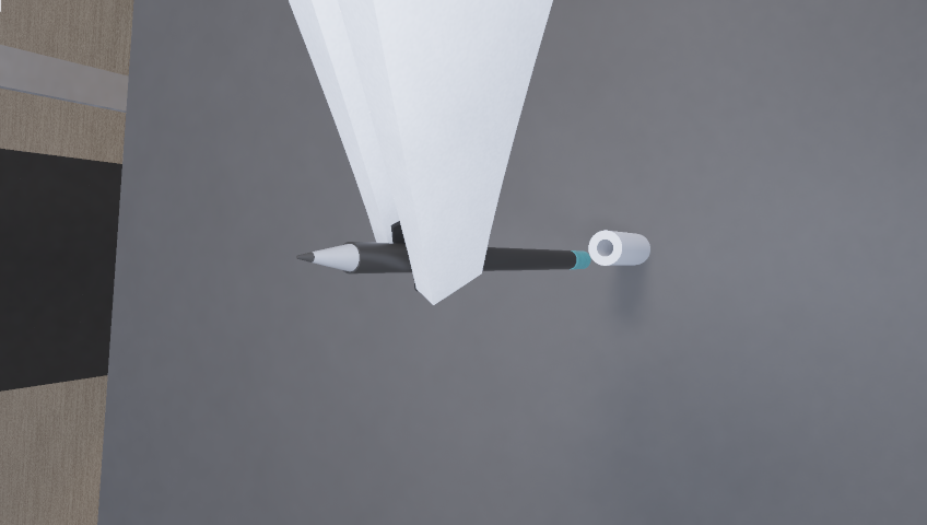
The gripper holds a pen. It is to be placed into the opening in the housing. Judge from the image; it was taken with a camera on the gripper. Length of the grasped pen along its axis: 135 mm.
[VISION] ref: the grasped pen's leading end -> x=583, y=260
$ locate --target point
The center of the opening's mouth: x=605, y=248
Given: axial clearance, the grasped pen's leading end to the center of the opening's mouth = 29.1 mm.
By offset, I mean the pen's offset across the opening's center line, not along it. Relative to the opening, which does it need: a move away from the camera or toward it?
away
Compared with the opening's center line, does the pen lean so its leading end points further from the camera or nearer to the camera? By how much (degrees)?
0°
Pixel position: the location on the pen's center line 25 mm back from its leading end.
x=553, y=259
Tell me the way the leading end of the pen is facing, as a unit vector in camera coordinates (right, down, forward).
[0.60, 0.00, 0.80]
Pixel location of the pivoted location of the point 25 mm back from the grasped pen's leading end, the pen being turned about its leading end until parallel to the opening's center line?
x=553, y=260
